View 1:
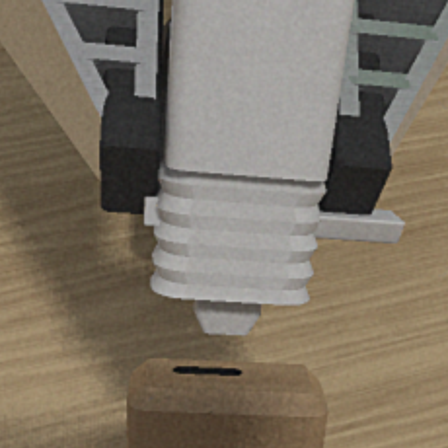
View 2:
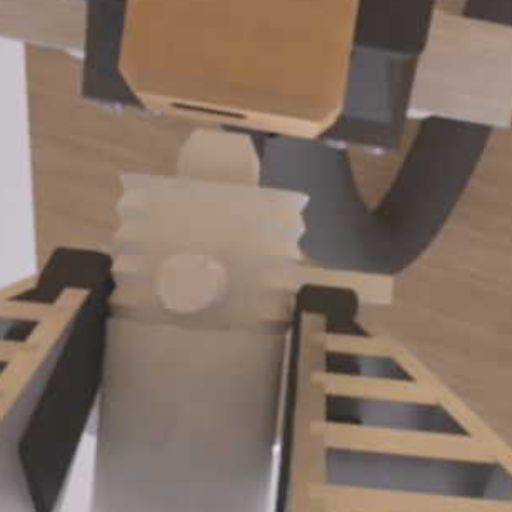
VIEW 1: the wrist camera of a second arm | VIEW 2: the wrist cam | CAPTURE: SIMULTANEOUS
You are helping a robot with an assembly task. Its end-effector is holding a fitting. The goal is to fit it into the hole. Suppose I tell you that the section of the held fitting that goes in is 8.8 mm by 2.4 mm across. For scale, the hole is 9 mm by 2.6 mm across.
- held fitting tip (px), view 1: (225, 332)
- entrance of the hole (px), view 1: (207, 370)
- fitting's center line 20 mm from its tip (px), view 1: (241, 174)
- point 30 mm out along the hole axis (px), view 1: (220, 117)
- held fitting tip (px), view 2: (221, 133)
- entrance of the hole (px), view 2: (208, 110)
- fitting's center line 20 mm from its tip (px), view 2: (204, 315)
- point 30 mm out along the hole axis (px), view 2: (173, 364)
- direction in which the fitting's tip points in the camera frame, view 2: [0.11, -0.99, -0.05]
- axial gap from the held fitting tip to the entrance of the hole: 3.3 mm
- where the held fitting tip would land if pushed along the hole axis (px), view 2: (226, 102)
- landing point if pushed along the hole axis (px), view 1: (223, 355)
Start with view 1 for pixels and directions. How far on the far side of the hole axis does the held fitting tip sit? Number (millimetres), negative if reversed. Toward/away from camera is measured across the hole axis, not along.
5.4
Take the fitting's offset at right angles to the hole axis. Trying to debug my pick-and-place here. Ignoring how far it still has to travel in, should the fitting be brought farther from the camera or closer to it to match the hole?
Closer
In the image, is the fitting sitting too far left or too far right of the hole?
Right
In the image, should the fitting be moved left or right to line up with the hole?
Left
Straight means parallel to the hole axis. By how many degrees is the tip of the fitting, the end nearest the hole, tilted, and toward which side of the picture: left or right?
2° to the left
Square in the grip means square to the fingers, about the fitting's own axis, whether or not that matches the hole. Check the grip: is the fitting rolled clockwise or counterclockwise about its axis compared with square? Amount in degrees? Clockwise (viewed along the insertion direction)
0°
